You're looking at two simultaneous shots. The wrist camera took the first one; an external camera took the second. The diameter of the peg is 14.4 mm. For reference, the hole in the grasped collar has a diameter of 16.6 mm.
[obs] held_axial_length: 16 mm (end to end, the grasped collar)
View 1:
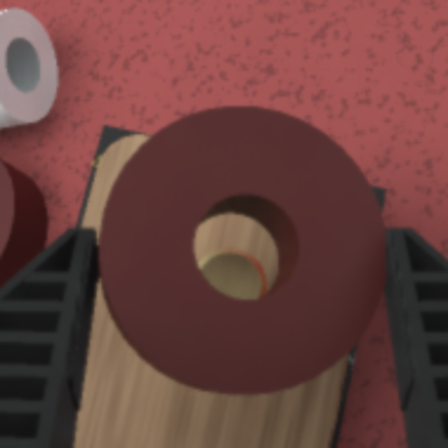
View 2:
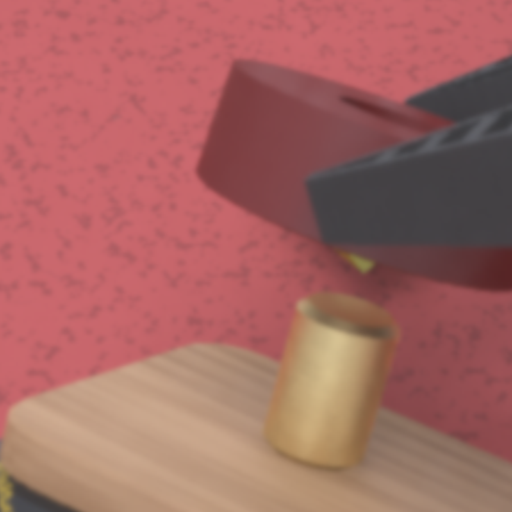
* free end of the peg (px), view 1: [229, 284]
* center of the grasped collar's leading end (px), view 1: [231, 260]
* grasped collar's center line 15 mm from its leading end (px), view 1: [247, 246]
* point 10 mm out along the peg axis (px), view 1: [232, 274]
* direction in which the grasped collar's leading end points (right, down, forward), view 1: [-0.17, 0.16, 0.97]
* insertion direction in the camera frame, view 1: [-0.06, 0.22, 0.97]
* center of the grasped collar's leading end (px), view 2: [357, 227]
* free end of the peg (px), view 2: [351, 309]
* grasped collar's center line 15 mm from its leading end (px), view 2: [396, 121]
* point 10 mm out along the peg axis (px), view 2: [371, 240]
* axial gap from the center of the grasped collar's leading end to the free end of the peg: 11 mm
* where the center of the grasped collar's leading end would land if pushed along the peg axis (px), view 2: [336, 304]
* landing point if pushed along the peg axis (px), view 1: [228, 272]
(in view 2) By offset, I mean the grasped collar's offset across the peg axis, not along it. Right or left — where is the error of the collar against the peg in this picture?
Left
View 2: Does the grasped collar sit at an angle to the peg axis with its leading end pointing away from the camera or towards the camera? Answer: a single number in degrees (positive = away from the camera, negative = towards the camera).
-6
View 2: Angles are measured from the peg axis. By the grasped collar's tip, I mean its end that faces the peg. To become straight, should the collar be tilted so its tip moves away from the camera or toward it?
It should be tilted so its tip moves away from the camera.
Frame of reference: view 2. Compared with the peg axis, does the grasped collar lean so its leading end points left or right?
left
